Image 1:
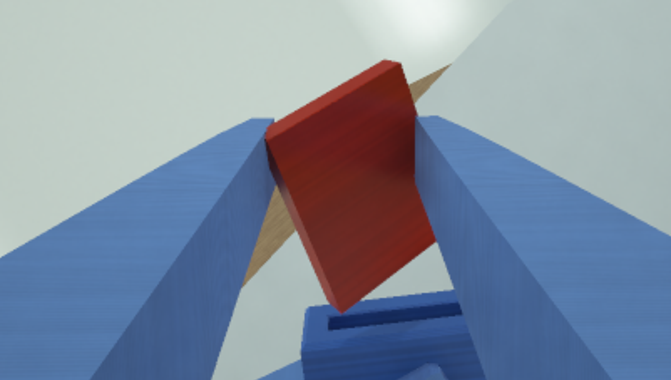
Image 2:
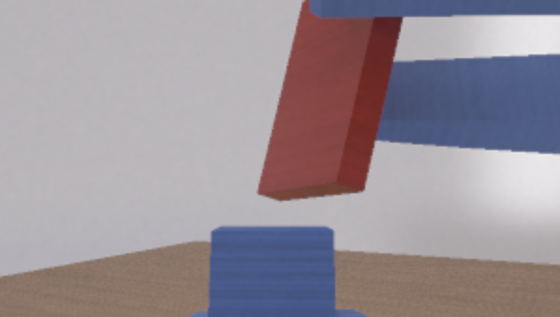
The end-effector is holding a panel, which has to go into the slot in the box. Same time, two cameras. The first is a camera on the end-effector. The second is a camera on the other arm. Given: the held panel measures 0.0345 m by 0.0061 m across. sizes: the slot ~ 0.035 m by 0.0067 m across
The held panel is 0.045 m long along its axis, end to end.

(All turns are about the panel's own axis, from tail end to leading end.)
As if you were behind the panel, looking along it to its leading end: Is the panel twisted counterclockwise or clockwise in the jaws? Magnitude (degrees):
33 degrees counterclockwise
